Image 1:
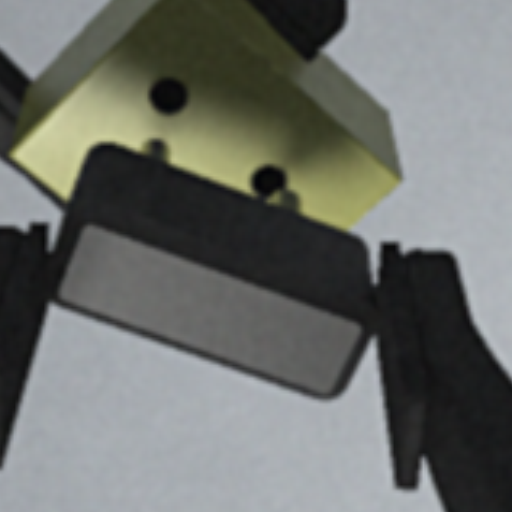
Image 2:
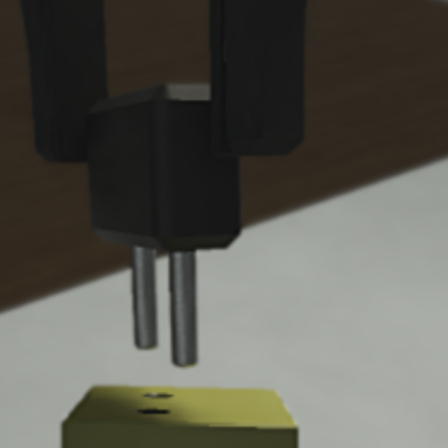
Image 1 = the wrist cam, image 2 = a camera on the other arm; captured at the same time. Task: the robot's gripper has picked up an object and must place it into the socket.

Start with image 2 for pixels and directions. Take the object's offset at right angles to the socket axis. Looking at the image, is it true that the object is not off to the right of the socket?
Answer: No
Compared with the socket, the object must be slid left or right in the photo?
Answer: Left
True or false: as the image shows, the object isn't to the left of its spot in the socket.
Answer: True
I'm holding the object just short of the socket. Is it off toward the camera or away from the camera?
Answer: It's off away from the camera.
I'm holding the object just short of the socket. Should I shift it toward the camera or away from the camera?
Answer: I should shift it toward the camera.
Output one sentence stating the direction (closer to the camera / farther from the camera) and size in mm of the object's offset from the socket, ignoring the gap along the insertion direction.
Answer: The object is 1.5 mm farther from the camera.
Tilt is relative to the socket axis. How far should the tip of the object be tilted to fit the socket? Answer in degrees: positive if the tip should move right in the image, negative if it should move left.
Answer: -3°
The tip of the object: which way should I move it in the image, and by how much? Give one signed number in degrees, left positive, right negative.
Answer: 3°
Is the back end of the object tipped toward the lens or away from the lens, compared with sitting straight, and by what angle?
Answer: Toward the lens, 4°
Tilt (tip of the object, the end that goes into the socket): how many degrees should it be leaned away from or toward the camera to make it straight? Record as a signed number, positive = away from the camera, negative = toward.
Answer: -4°
